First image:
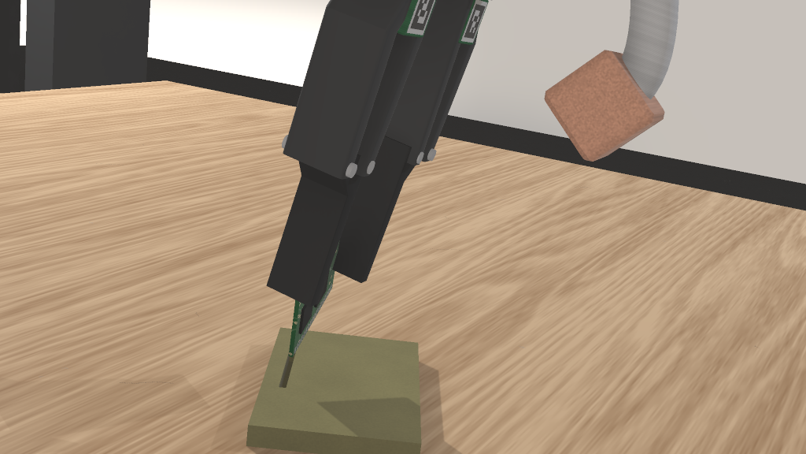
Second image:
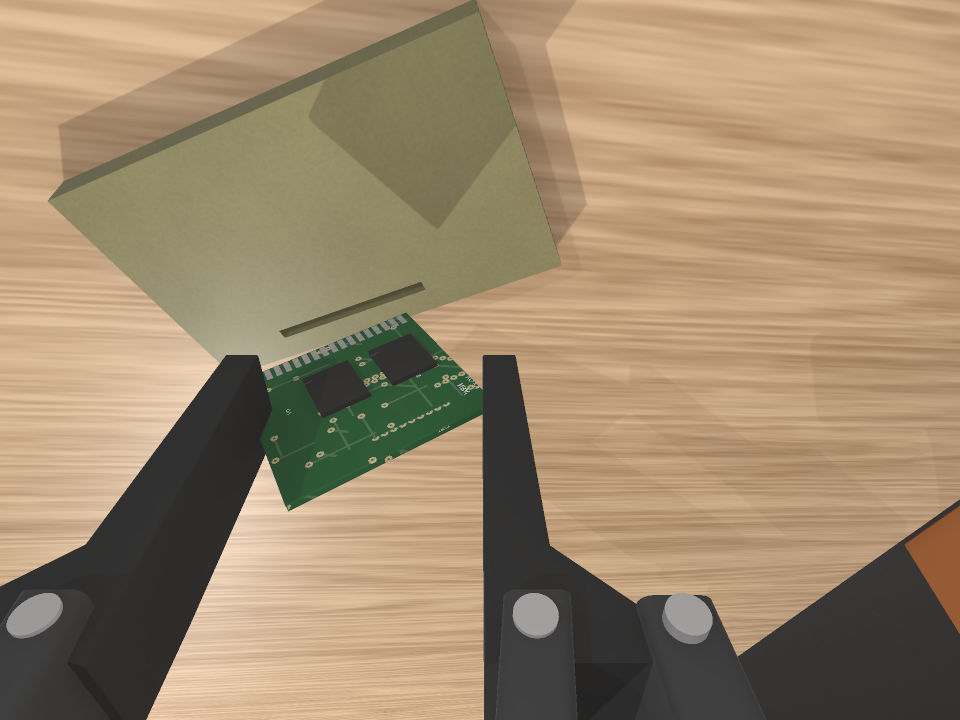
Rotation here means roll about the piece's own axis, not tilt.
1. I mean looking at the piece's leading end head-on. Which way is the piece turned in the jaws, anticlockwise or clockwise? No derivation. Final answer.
clockwise
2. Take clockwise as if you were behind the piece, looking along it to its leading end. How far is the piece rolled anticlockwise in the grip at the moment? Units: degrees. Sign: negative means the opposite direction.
+9
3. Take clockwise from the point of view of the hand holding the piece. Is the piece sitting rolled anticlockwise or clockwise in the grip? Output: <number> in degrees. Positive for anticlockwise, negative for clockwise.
+9
